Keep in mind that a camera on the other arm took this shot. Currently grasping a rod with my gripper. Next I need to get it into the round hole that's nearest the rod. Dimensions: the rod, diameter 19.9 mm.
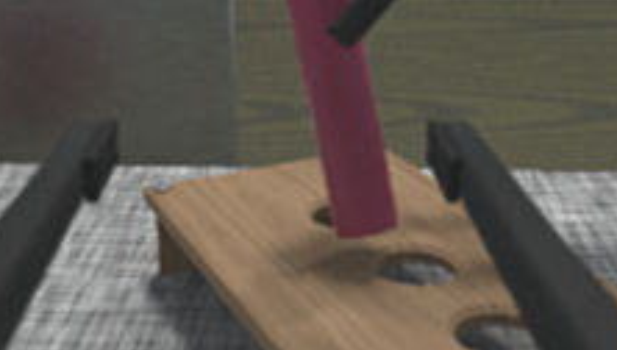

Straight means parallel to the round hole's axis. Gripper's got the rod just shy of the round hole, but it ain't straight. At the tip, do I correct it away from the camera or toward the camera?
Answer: Away

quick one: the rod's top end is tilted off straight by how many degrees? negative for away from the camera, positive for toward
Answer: -8°

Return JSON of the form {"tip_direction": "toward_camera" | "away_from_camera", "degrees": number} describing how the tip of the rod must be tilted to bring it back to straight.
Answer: {"tip_direction": "away_from_camera", "degrees": 8}

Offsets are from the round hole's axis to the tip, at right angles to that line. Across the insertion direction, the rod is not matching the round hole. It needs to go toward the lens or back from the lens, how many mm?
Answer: Toward the lens, 3.7 mm.

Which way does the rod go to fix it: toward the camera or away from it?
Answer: Toward the camera, 3.7 mm.

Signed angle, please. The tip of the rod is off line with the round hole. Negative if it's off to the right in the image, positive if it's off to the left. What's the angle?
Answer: -12°

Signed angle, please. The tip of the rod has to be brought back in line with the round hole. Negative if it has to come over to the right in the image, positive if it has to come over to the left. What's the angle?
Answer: 12°

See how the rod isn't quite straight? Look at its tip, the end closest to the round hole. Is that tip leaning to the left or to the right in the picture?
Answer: Right

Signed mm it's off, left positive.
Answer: 14.5 mm
